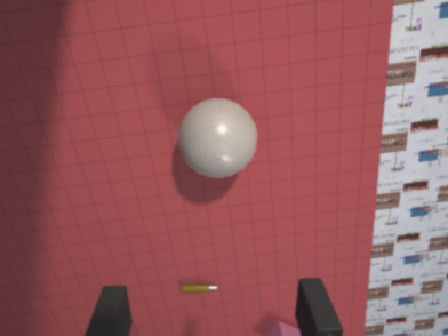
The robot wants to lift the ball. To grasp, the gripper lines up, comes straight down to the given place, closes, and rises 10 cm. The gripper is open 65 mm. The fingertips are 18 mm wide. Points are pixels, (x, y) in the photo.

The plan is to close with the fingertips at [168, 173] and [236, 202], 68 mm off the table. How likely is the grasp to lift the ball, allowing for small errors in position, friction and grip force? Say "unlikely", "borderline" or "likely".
unlikely
